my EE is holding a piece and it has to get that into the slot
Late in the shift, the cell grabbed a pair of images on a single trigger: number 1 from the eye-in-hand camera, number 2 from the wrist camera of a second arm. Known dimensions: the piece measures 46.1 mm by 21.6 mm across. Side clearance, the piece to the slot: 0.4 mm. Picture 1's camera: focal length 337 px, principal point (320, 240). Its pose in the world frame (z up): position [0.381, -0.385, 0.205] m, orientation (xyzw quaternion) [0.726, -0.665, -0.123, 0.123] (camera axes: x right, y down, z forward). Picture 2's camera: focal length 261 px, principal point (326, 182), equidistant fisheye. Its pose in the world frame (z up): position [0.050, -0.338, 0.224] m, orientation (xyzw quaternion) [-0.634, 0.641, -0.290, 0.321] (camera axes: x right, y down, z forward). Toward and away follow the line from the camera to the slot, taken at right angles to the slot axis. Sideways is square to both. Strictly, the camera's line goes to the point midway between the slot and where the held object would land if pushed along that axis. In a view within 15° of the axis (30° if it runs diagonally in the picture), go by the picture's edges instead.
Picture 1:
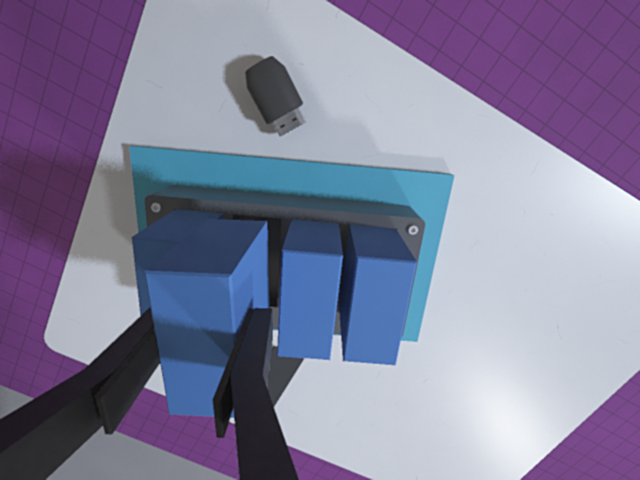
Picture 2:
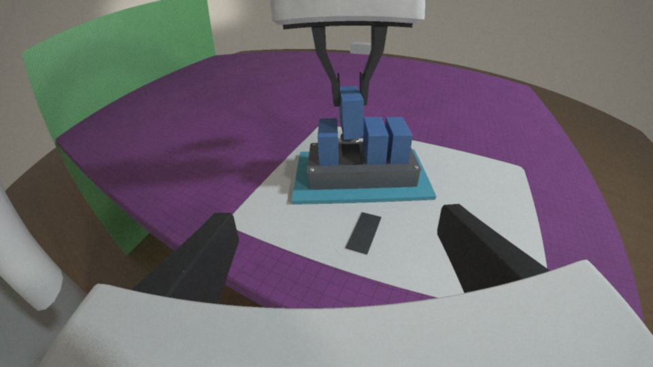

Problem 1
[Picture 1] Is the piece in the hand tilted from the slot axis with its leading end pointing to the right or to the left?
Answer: right

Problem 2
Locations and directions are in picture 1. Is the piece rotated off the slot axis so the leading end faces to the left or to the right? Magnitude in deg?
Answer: 2° right
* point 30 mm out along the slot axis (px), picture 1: (241, 294)

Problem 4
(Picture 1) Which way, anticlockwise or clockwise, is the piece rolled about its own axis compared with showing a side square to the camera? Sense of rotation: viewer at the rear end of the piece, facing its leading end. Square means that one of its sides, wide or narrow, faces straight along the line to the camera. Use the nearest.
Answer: anticlockwise
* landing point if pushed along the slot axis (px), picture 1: (255, 249)
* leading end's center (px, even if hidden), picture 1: (241, 276)
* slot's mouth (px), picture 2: (351, 153)
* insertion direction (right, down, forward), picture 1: [0.02, -0.34, 0.94]
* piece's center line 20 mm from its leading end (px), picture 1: (226, 302)
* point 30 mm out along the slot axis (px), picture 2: (351, 131)
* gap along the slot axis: 28.6 mm
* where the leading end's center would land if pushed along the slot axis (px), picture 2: (350, 150)
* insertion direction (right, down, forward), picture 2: [0.04, 0.78, 0.63]
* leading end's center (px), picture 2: (351, 129)
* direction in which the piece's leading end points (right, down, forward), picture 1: [0.05, -0.34, 0.94]

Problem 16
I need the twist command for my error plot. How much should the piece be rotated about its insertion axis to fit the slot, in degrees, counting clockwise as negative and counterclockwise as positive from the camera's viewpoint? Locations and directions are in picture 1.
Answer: -3°

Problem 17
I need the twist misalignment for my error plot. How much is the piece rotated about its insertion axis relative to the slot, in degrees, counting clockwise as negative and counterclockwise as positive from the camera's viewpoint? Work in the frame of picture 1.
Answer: 3°
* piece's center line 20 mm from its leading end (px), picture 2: (350, 113)
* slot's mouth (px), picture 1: (256, 263)

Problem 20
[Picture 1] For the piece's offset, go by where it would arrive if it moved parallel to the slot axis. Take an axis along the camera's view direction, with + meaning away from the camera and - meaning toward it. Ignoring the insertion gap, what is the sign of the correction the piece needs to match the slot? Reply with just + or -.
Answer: +

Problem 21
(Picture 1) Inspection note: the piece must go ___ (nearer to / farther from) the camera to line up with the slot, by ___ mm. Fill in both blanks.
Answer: Farther from, 6.6 mm
